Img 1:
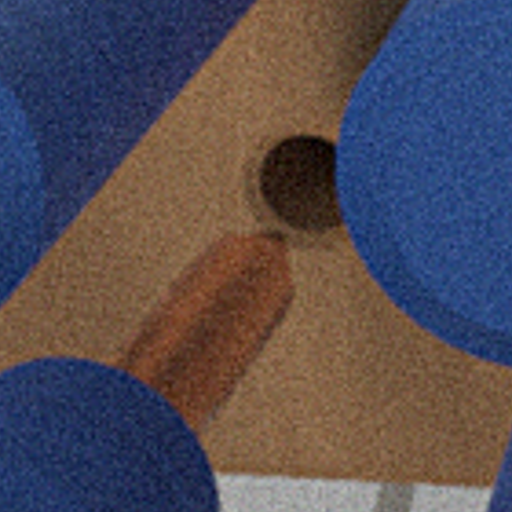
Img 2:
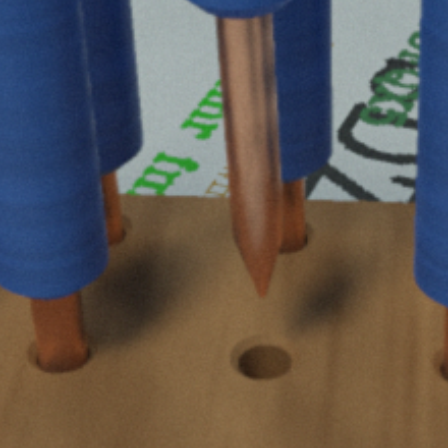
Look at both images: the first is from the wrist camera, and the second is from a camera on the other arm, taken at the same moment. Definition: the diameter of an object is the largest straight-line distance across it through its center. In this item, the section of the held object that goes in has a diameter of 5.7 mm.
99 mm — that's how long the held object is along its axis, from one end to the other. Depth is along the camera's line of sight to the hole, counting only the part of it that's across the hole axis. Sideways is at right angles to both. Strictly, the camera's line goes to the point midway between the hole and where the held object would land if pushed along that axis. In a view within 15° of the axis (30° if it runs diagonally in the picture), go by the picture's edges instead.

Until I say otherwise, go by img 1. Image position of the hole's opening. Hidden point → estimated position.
(307, 188)
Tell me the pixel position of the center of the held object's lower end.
(278, 238)
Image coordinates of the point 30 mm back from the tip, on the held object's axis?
(135, 424)
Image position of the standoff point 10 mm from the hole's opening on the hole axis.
(273, 242)
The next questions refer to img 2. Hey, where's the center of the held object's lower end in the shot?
(262, 295)
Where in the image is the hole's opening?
(264, 356)
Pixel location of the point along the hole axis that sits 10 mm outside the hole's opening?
(261, 289)
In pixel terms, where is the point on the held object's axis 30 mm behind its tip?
(246, 60)
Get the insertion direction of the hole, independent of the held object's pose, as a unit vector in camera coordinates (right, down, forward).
[-0.01, 0.83, 0.56]
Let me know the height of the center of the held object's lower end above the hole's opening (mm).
9 mm
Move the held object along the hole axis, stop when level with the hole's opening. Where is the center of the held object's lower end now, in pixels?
(265, 356)
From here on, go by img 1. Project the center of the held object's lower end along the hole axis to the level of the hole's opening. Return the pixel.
(308, 188)
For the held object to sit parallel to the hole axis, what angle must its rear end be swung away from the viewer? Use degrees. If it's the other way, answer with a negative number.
+0.7
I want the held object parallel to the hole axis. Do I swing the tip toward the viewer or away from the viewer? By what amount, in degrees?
Toward, 0.7°
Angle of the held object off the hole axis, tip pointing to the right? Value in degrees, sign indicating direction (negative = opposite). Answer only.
+2.2
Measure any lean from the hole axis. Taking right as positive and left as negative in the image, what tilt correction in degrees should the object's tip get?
-2.2°
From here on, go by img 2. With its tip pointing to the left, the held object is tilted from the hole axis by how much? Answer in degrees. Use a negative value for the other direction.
-1.1
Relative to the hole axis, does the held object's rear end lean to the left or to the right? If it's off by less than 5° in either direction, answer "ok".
ok
